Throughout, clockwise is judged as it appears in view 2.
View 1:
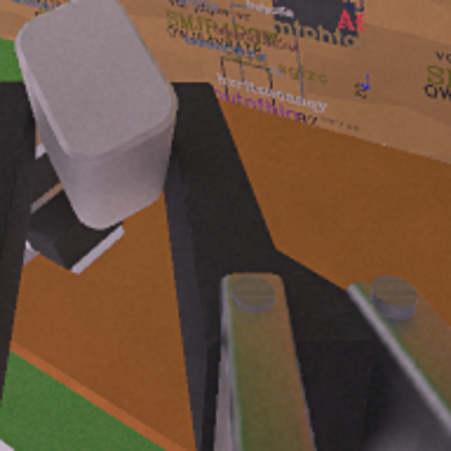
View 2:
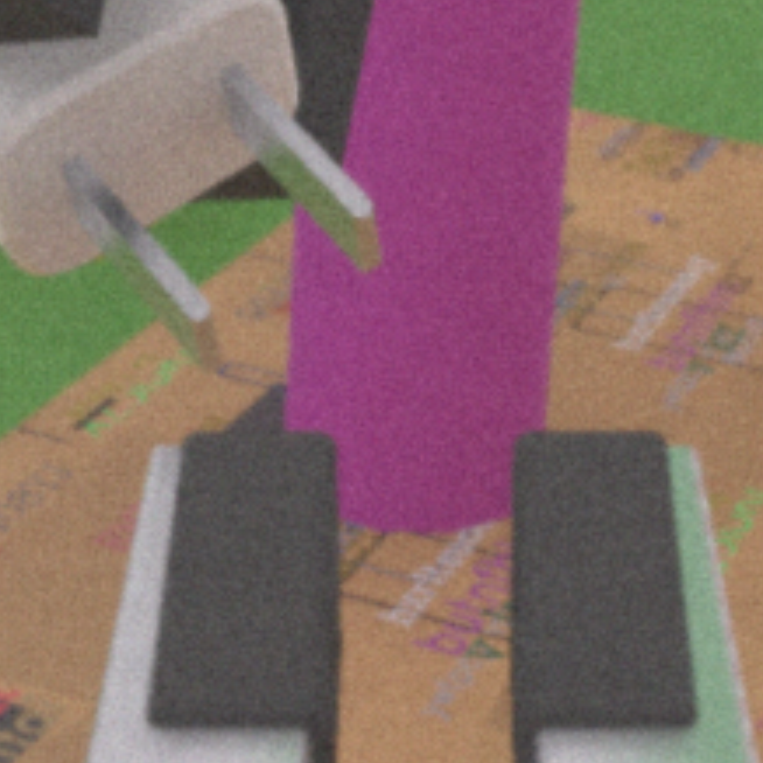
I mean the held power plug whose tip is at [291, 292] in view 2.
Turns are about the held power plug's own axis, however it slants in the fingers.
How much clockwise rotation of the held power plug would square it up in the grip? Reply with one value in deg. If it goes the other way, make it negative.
-28
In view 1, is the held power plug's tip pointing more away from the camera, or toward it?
away
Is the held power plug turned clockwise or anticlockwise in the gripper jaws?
clockwise
